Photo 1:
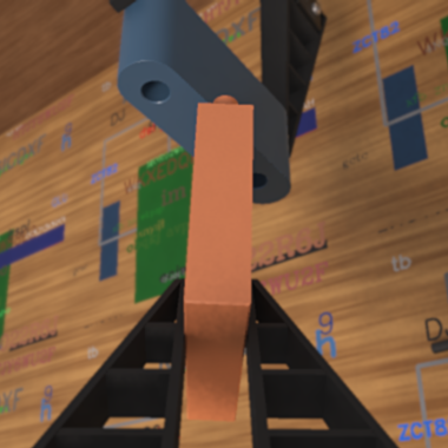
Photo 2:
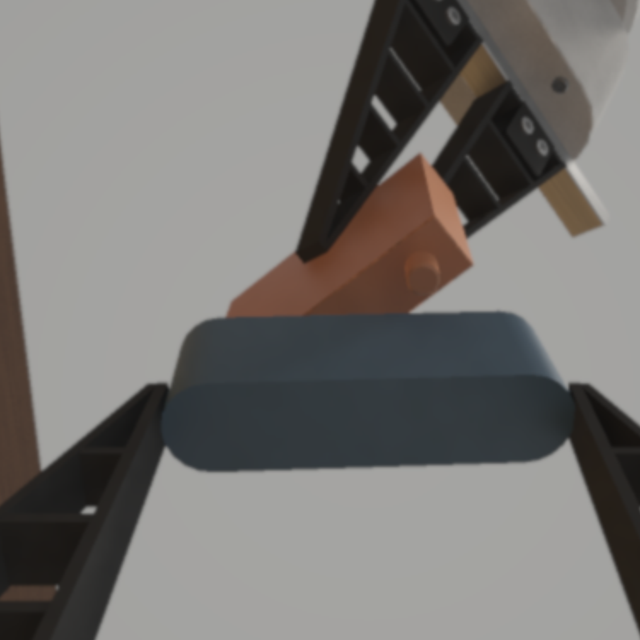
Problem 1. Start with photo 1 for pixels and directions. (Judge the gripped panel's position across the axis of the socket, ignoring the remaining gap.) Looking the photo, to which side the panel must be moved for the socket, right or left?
Left
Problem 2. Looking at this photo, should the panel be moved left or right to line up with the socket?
It should be moved left.
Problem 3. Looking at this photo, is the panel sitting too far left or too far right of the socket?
It's sitting too far right.
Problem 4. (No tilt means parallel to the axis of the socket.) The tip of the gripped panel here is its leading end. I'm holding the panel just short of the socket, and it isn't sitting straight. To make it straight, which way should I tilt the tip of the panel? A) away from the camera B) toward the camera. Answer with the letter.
B
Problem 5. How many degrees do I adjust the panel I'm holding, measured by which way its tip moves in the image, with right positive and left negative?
-2°
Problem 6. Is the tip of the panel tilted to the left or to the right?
The tip is tilted to the right.
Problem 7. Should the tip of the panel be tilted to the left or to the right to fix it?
The tip should be tilted to the left.
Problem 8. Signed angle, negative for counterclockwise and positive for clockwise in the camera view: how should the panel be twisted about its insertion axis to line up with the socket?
-39°
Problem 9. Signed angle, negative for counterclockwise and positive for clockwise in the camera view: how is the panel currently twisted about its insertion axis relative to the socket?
39°
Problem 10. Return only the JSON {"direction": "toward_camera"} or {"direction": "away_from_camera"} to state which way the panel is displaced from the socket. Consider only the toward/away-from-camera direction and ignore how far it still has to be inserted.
{"direction": "away_from_camera"}
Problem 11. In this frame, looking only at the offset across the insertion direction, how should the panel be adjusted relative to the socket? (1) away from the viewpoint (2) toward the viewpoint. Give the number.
2
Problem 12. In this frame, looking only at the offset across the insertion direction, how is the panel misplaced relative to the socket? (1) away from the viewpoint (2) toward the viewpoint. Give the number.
1
